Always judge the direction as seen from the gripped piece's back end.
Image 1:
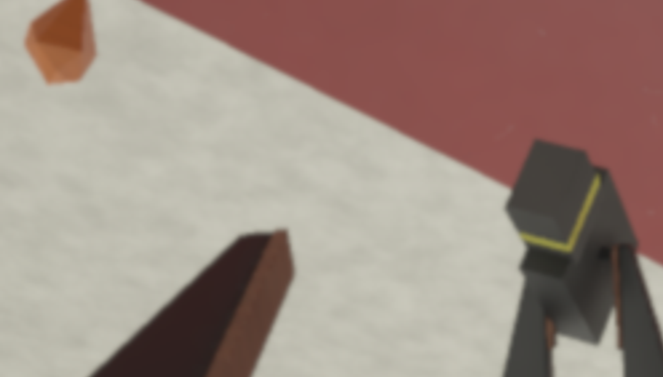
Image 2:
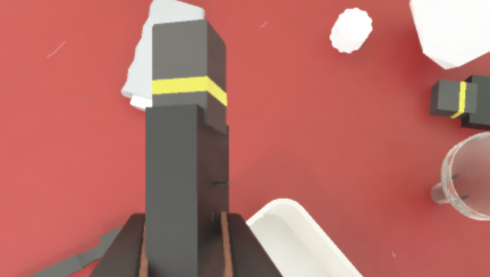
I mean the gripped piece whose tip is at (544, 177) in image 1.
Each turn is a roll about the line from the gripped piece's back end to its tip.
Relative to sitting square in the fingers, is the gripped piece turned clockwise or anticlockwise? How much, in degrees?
anticlockwise, 17 degrees
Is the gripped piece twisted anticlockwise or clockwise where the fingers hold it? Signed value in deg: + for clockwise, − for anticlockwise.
-17
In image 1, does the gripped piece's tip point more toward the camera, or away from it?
toward
